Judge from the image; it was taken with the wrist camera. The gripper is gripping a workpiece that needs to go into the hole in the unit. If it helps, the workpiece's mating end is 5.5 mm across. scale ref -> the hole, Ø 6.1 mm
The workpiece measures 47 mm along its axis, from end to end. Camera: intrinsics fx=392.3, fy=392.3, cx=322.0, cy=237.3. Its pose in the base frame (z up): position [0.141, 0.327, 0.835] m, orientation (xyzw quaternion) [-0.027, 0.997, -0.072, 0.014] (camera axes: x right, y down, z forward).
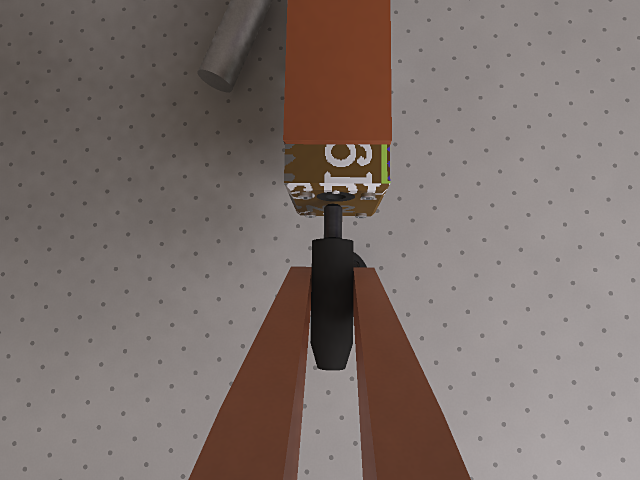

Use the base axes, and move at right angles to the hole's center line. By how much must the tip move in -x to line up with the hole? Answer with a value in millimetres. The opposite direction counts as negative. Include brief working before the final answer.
Move right ≈ 0.7 mm, along [-1.00, -0.04, 0.00]
Move away from the camera ≈ -4.0 mm, along [0.00, 0.00, -1.00]
x: 0.7 × -1.0 + -4.0 × 0.0 = -0.7 mm
So: 0.7
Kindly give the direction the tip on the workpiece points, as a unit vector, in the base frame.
[0.04, -1.00, 0.00]
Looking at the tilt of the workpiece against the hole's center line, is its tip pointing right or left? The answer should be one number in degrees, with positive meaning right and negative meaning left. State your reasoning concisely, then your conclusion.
Tip at (333, 205)
30 mm back along its center line: (332, 305)
If it were straight, that would be at (332, 305)
The difference has a component of 0.0 px right
At about 3.43 px/mm, that's 0.0 / 3.43 = 0.0 mm
Its back end leans asin(0.0 / 30) = 0° that way
So: 0
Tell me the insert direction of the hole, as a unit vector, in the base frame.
[0.04, -1.00, 0.00]
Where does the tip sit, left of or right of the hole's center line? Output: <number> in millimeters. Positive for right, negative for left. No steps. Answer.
-0.7
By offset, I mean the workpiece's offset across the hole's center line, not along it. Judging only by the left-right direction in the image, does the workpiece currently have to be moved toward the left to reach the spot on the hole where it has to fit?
No
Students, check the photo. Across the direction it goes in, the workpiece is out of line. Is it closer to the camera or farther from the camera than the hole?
Farther
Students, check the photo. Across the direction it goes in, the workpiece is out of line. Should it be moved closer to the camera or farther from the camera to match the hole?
Closer
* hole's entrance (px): (335, 196)
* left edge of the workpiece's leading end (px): (326, 205)
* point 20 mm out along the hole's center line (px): (334, 265)
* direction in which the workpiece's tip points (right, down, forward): [0.02, -0.99, 0.14]
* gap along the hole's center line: 1.6 mm
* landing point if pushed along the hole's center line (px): (333, 200)
